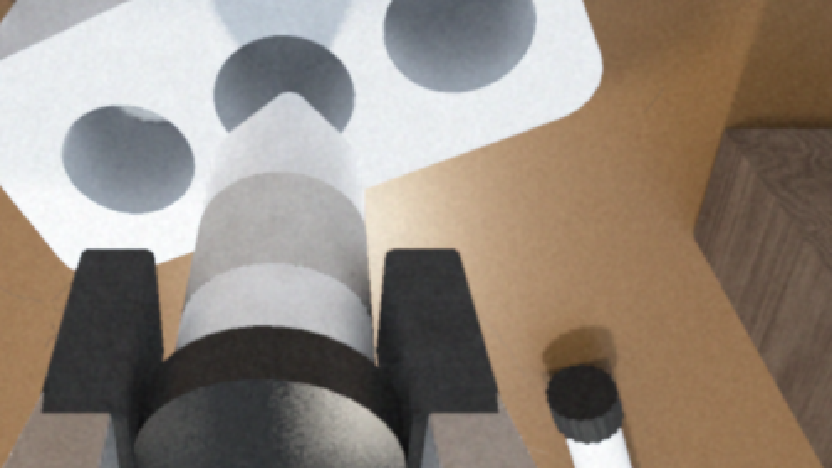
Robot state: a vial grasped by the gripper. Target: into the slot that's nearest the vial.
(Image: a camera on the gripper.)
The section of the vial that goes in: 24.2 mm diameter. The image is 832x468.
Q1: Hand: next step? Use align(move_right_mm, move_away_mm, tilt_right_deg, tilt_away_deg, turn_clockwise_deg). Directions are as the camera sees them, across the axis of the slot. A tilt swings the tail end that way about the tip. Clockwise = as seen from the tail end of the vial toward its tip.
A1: align(-1.1, -0.1, 0, 0, 0)
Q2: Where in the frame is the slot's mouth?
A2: (283, 98)
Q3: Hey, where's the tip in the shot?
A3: (289, 106)
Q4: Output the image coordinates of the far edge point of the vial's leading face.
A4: (288, 121)
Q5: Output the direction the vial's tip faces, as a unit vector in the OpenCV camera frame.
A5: [0.05, -0.54, 0.84]
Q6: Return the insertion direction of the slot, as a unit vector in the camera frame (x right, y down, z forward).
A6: [0.05, -0.54, 0.84]
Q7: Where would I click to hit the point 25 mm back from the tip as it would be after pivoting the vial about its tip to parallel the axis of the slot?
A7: (284, 191)
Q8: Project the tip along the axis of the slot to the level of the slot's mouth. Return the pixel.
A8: (290, 100)
